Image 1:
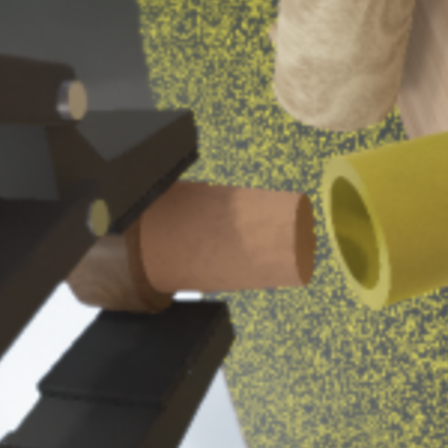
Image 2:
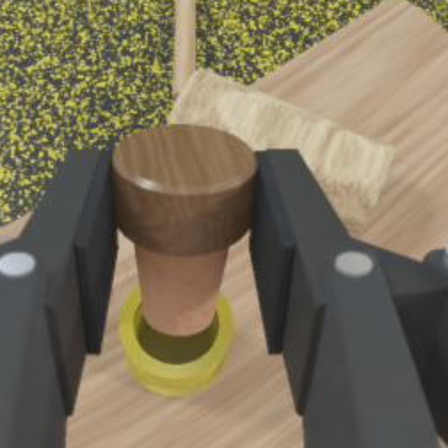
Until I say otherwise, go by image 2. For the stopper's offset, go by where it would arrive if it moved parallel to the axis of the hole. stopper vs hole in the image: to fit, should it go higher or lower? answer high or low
low
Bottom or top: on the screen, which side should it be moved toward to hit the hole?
bottom
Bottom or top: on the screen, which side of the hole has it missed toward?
top
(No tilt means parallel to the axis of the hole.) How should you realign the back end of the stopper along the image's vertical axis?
Tilt it down
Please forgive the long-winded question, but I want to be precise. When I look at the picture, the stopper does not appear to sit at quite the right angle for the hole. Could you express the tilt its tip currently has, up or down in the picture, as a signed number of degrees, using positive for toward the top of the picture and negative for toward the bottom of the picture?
-34°
